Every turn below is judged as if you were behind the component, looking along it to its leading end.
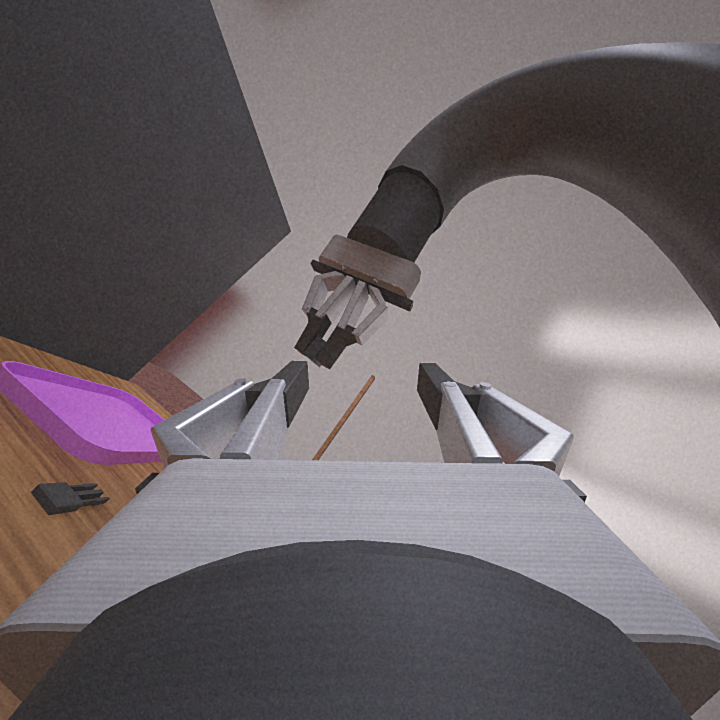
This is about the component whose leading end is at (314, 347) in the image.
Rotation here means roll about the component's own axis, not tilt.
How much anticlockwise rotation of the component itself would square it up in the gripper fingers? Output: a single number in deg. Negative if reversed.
-9

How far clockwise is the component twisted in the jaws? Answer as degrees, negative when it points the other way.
-9
